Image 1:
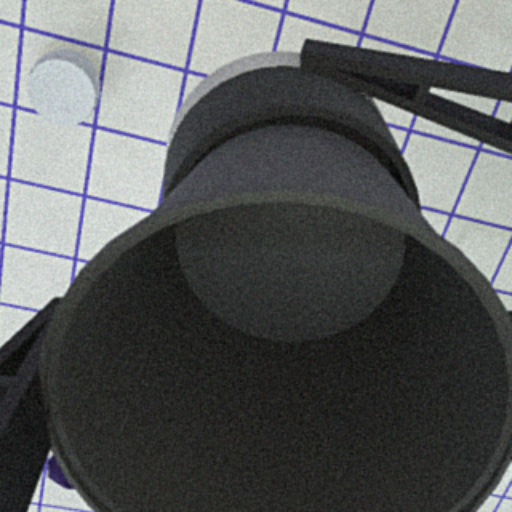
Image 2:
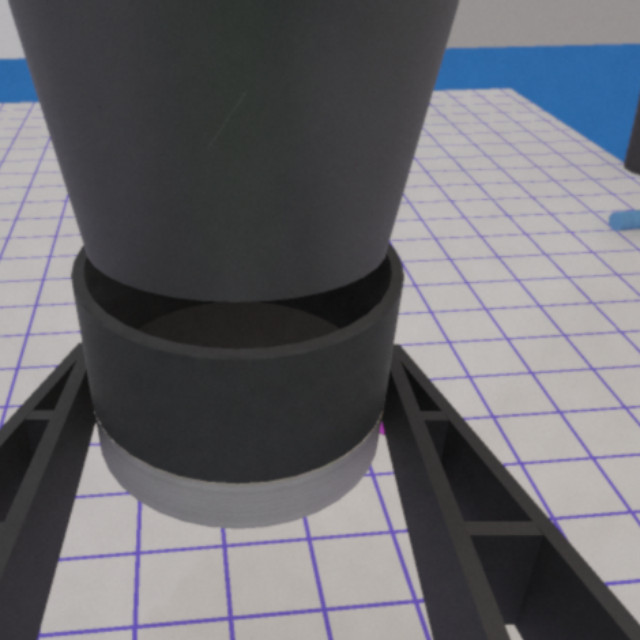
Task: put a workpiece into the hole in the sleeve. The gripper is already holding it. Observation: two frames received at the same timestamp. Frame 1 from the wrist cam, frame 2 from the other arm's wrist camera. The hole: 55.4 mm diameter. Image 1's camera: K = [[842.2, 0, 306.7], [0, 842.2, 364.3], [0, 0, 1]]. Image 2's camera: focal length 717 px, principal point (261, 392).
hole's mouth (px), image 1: (292, 234)
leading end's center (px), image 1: (290, 242)
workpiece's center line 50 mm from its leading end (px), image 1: (285, 366)
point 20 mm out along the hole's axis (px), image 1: (301, 278)
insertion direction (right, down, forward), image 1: [-0.11, -0.58, 0.80]
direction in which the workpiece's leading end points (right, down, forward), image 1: [0.00, -0.55, 0.83]
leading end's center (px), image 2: (237, 238)
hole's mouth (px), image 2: (238, 259)
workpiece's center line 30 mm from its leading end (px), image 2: (235, 54)
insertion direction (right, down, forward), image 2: [-0.01, 0.78, 0.63]
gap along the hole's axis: 4 mm
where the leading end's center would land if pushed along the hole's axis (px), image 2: (237, 257)
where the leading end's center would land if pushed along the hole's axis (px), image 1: (289, 234)
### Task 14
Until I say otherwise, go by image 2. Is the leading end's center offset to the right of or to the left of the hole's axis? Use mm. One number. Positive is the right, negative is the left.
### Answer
0
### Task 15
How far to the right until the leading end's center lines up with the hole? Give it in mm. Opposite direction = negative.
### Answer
0
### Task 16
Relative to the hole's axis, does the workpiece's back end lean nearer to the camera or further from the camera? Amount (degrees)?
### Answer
further, 7°
